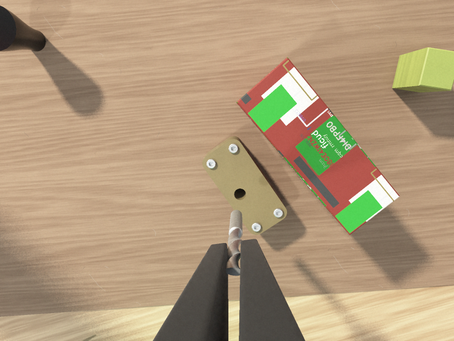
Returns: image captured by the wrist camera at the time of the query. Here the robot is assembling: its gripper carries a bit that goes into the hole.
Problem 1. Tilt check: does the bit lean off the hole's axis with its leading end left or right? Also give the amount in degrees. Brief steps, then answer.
Leading end at (236,215)
50 mm back along its center line: (235,246)
If it were straight, that would be at (236,254)
The difference has a component of 1.5 px left
At about 2.52 px/mm, that's 1.5 / 2.52 = 0.6 mm
Its rear end leans asin(0.6 / 50) = 1° that way, so its leading end points right
=> Right, 1 degree

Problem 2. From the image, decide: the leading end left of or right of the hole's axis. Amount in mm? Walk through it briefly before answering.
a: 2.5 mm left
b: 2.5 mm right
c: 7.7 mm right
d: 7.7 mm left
Leading end at (236,215), hole at (240,194)
Gap along the axis ≈ 31.9 mm
Pushed straight in, it lands at (236,199)
Its miss has a component of 4.0 px left
Scale that way ≈ 1.6 px/mm
Offset = 4.0 / 1.6 = 2.5 mm
=> a

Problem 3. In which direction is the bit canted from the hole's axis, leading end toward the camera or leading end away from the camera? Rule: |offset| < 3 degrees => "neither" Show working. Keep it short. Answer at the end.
If it were straight, the bit would be seen about 18° from end-on
It's seen about 14° from end-on
Its rear end leans 18 - 14 = 4° toward the camera, so its leading end points away from the camera
=> Away

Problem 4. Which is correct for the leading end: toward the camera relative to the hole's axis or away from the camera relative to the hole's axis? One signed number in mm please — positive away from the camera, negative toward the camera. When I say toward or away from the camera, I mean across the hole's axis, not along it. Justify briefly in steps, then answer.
Leading end at (236,215), hole at (240,194)
Gap along the axis ≈ 31.9 mm
Pushed straight in, it lands at (236,199)
Its miss has a component of 4.8 px away from the camera
Scale that way ≈ 1.55 px/mm
Offset = 4.8 / 1.55 = 3.1 mm
=> 3.1
